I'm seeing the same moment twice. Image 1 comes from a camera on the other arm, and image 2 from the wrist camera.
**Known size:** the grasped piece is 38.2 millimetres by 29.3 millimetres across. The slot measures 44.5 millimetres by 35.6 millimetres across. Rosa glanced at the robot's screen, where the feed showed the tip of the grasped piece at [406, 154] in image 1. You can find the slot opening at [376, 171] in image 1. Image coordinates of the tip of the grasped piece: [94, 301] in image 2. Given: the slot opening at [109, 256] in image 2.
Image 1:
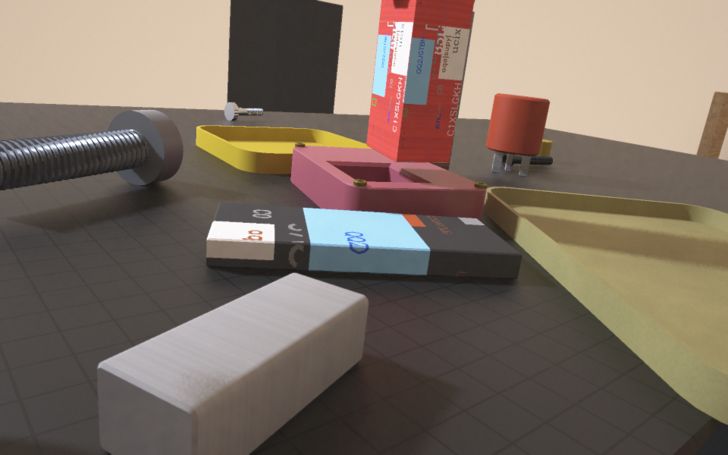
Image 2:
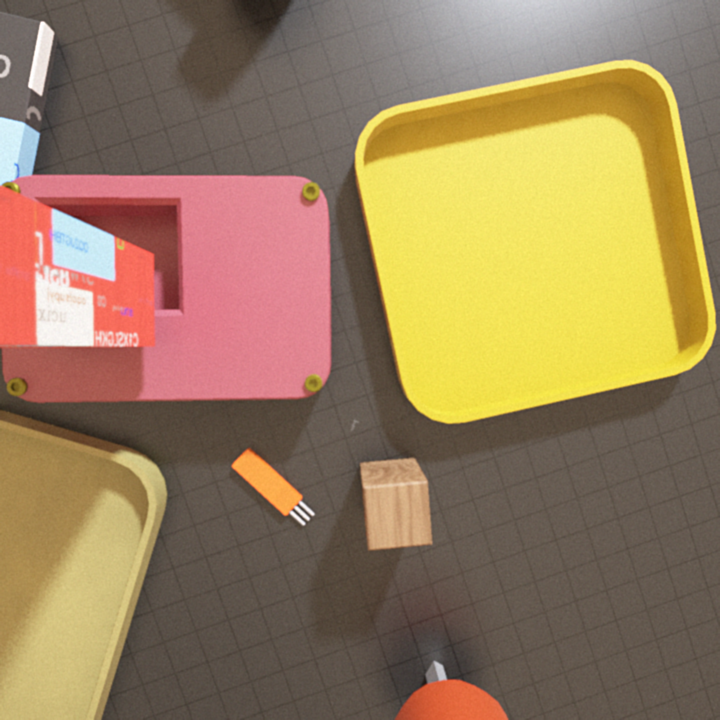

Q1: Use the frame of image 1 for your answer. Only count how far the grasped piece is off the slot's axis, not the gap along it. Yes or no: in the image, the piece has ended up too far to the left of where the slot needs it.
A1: No

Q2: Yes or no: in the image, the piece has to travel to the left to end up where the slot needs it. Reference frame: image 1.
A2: Yes

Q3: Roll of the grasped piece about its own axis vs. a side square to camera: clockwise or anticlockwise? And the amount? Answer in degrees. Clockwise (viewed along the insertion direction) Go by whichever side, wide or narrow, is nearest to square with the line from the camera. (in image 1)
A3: Anticlockwise, 28°

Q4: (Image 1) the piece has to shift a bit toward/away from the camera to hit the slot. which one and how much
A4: toward, 5.9 mm

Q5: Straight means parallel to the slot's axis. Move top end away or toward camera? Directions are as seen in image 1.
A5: away
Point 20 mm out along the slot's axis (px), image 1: [380, 132]
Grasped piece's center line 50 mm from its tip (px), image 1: [419, 53]
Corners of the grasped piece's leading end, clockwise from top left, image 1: [366, 145], [414, 146], [449, 163], [396, 162]
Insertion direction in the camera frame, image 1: [-0.11, 0.95, 0.29]
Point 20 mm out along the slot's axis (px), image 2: [80, 247]
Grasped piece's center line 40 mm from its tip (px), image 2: [14, 286]
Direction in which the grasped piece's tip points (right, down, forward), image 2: [0.00, -0.02, 1.00]
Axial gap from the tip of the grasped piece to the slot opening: 9.8 mm
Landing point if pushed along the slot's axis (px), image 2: [107, 302]
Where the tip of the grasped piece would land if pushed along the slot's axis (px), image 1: [403, 172]

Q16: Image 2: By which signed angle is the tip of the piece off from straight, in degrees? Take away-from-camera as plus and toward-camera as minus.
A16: -2°
